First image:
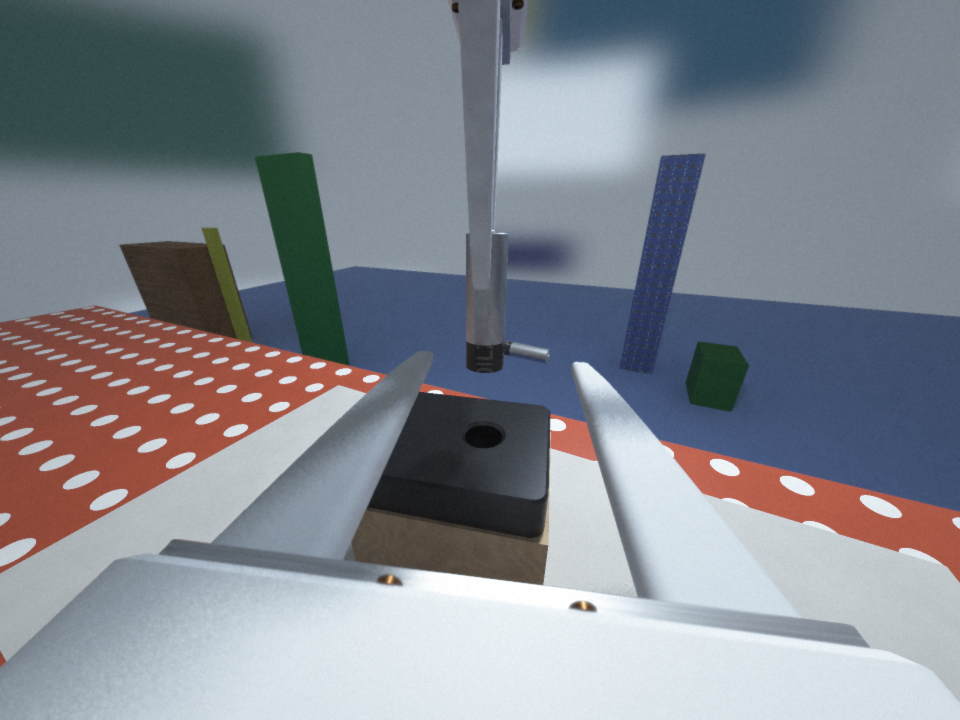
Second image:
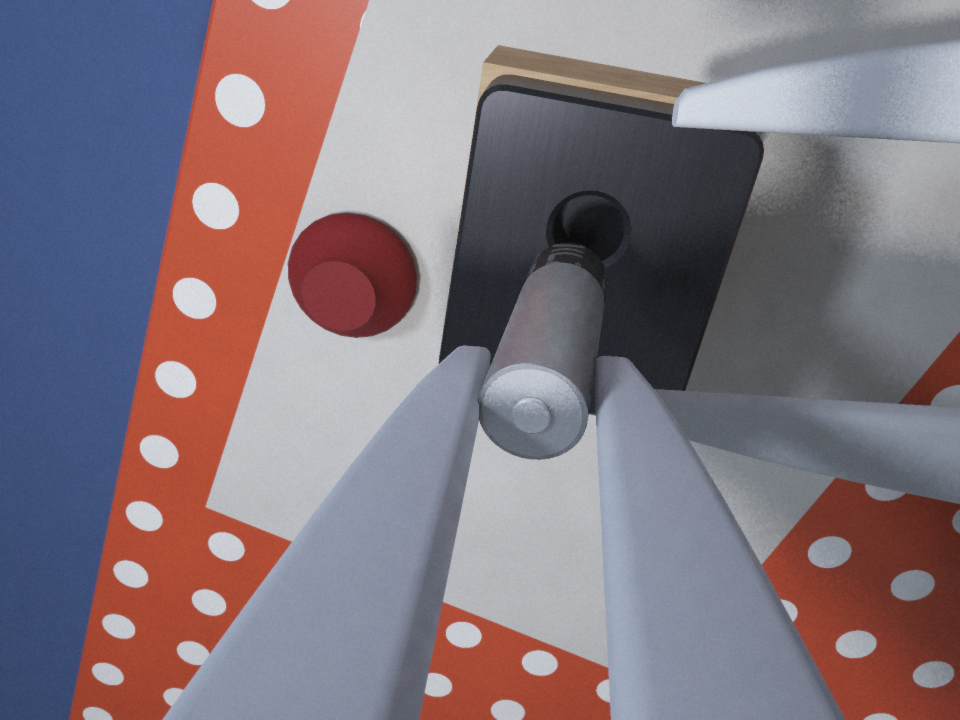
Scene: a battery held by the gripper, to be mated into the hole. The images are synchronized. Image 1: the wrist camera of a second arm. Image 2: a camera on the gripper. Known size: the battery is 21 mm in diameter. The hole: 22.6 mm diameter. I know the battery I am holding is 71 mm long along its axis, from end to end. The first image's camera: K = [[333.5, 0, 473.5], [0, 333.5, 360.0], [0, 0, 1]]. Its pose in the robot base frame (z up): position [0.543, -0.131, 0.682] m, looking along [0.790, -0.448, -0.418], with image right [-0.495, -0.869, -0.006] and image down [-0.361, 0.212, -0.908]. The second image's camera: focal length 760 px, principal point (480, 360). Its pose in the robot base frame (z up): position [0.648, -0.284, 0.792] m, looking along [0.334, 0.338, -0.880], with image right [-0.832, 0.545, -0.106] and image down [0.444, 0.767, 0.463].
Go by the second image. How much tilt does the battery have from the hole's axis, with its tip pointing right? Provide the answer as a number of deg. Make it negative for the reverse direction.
+5
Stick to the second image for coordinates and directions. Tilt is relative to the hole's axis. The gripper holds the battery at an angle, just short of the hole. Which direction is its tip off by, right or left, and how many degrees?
Right, 5 degrees
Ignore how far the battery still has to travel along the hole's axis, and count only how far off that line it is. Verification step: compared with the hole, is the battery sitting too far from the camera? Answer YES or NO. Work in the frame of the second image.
NO
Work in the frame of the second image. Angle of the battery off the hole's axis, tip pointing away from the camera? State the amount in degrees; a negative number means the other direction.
+1
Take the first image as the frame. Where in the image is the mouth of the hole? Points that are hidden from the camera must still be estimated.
(483, 433)
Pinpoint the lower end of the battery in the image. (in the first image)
(484, 366)
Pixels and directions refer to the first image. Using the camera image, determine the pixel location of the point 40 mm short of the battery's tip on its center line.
(486, 294)
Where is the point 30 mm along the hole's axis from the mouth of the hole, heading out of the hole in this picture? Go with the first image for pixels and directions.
(483, 389)
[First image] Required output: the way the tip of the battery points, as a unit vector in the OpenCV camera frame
[-0.01, 0.94, 0.33]
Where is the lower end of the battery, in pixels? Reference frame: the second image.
(567, 280)
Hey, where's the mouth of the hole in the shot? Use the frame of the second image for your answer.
(588, 232)
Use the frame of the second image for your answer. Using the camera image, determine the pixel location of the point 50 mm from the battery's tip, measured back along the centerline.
(544, 365)
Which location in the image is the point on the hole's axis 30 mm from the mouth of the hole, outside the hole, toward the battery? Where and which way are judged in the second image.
(590, 266)
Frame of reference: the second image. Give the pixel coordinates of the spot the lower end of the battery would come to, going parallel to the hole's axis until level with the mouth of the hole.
(568, 231)
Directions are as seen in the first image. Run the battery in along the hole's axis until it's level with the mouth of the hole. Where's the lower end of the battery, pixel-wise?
(484, 427)
